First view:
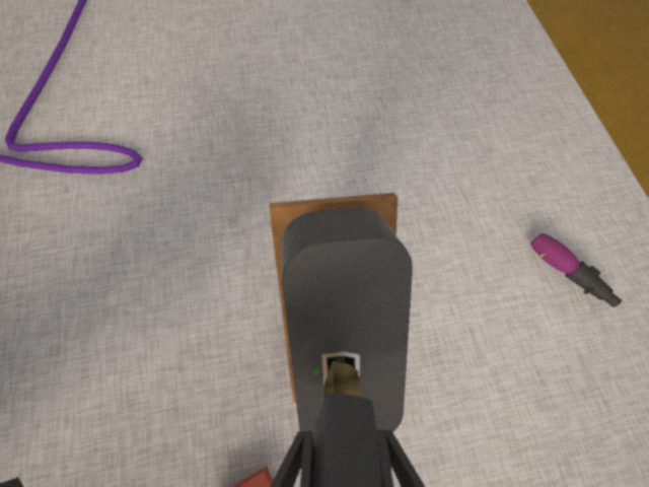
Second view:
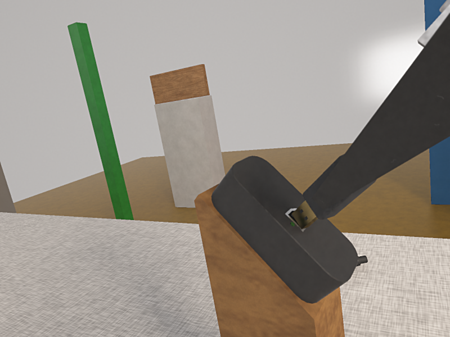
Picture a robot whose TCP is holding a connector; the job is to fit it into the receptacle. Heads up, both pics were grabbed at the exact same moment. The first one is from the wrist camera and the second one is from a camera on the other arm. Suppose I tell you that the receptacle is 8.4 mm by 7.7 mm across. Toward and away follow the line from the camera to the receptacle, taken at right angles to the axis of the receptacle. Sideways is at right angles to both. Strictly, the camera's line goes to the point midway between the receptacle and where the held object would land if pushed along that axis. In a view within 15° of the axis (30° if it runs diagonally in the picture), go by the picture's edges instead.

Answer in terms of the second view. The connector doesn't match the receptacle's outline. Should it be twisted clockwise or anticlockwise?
anticlockwise
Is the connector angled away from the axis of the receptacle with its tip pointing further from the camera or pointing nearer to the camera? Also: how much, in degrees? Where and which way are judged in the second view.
further, 8°
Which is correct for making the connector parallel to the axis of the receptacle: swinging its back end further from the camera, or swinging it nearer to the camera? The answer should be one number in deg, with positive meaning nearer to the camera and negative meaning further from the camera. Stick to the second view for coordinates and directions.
-8
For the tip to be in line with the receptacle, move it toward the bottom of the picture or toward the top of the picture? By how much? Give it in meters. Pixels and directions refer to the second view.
up, 0.002 m
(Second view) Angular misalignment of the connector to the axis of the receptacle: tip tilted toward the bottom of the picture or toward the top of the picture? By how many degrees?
up, 1°
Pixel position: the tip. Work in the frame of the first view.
(341, 374)
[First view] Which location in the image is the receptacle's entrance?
(341, 367)
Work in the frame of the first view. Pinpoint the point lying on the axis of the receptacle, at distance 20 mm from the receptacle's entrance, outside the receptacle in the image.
(356, 435)
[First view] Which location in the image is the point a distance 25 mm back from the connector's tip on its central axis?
(345, 468)
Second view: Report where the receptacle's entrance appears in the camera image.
(298, 218)
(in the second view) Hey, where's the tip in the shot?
(301, 220)
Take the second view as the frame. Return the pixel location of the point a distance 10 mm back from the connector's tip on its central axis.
(315, 207)
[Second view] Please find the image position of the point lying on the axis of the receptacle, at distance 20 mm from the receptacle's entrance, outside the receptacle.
(327, 189)
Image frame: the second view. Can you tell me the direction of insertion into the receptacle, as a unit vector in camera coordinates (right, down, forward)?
[-0.48, 0.67, 0.57]
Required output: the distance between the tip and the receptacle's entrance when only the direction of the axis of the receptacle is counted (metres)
0.001 m
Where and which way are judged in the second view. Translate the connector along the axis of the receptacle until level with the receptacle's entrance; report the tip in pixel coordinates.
(300, 221)
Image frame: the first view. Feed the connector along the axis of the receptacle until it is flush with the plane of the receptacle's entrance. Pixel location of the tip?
(341, 372)
